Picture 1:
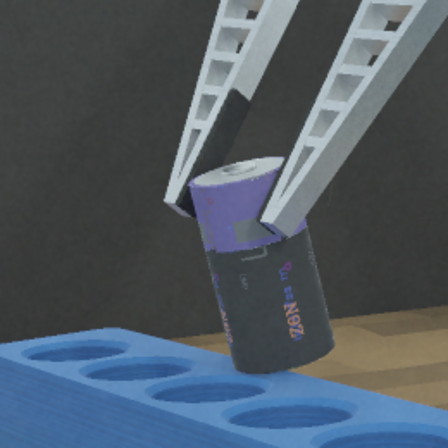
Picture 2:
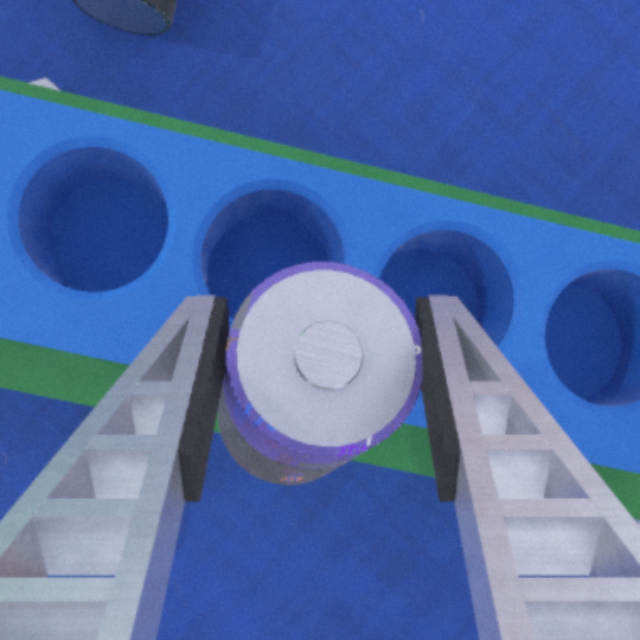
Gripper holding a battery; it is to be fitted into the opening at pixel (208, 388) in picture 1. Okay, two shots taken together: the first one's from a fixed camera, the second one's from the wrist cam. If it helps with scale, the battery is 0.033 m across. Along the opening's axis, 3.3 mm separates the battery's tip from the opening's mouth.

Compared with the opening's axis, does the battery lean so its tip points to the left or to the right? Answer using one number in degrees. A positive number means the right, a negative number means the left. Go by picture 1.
10
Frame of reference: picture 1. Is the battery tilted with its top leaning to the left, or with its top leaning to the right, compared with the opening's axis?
left
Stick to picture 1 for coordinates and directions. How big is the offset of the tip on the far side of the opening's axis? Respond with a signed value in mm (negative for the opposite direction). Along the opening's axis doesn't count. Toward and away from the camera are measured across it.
28.3
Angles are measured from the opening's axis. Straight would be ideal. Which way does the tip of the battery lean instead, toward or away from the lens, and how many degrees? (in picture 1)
Away from the lens, 6°
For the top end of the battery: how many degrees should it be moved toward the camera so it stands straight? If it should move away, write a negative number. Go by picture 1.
-6°
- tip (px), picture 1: (284, 355)
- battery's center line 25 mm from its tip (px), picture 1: (266, 280)
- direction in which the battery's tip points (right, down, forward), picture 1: [0.24, 0.97, 0.09]
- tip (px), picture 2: (288, 414)
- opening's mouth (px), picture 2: (273, 259)
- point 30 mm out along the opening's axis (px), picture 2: (279, 237)
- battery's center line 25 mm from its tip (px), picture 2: (301, 395)
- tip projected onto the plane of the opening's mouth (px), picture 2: (287, 413)
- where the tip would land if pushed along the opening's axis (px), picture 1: (285, 366)
